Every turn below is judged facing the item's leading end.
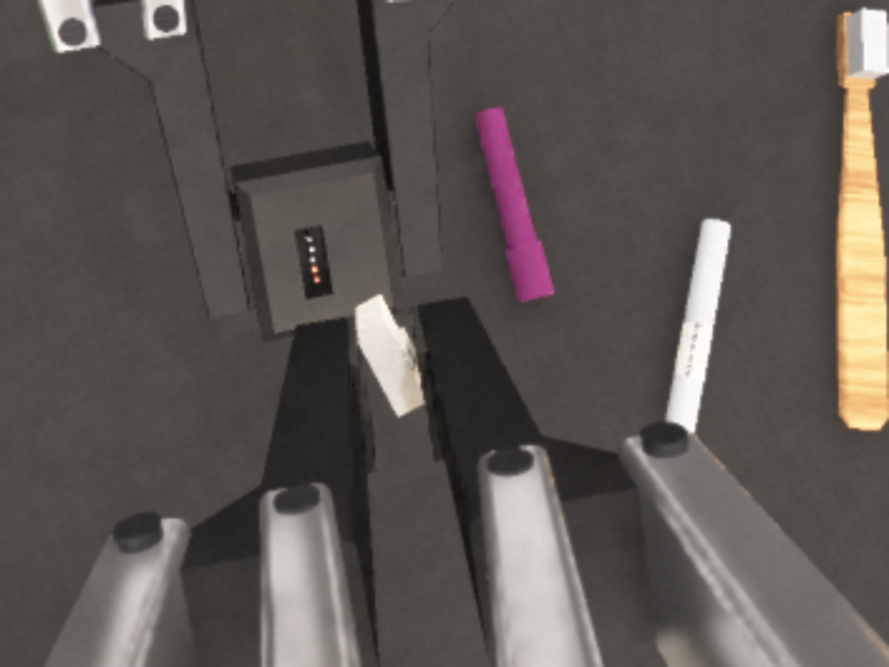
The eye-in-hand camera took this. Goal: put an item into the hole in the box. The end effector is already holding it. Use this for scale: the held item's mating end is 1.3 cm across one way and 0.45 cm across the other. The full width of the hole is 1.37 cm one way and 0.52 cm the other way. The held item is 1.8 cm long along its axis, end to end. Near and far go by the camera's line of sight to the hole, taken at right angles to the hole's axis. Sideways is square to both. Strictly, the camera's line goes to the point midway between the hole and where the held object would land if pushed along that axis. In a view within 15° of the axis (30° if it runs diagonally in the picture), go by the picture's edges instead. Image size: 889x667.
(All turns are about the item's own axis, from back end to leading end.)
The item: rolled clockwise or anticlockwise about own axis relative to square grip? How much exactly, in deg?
Clockwise, 18 deg
